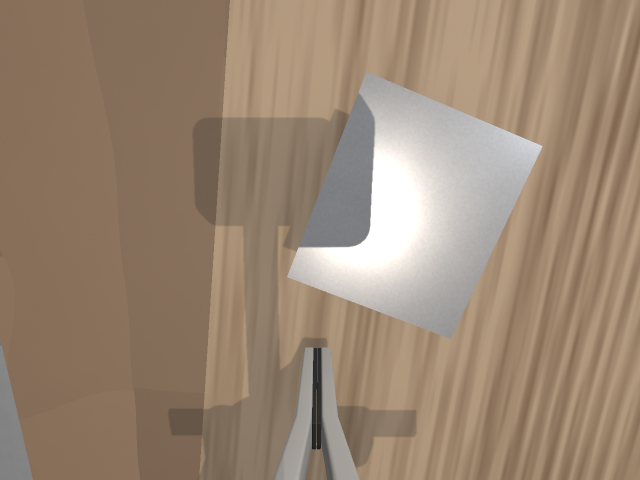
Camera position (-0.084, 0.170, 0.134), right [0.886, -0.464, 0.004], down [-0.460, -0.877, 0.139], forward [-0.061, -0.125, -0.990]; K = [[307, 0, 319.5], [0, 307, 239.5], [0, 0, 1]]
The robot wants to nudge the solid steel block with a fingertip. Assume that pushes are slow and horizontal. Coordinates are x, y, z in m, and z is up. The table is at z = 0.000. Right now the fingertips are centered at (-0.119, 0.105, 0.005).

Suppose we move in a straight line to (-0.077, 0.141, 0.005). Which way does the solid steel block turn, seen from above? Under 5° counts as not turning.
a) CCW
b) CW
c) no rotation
c

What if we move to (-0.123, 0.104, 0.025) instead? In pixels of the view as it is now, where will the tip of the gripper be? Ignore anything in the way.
(309, 394)

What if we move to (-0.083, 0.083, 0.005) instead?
(410, 367)

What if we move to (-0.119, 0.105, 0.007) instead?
(316, 364)
